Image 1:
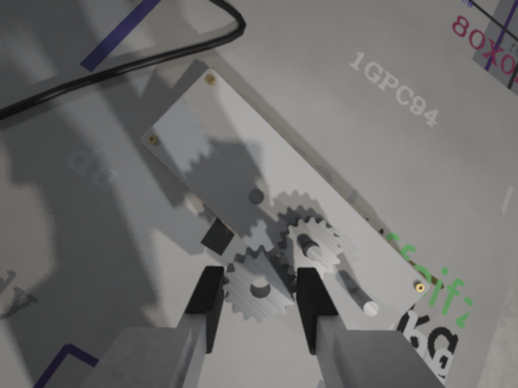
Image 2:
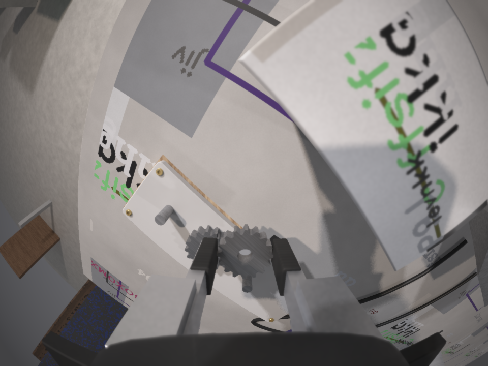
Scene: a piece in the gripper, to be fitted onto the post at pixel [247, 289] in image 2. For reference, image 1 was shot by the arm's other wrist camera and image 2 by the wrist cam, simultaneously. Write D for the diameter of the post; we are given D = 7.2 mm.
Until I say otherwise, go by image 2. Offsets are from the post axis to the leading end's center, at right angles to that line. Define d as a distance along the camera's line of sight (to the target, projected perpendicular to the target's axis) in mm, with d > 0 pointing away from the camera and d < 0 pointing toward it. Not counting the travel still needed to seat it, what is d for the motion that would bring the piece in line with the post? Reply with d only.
37

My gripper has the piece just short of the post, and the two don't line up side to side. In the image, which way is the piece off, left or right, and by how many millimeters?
Left, 2 mm

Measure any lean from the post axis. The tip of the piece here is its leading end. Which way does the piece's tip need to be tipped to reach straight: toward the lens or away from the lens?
Toward the lens, by 7°.

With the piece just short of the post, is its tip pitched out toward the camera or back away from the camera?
Back away from the camera

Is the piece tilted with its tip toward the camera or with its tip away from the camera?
It's tilted 7° with its tip away from the camera.
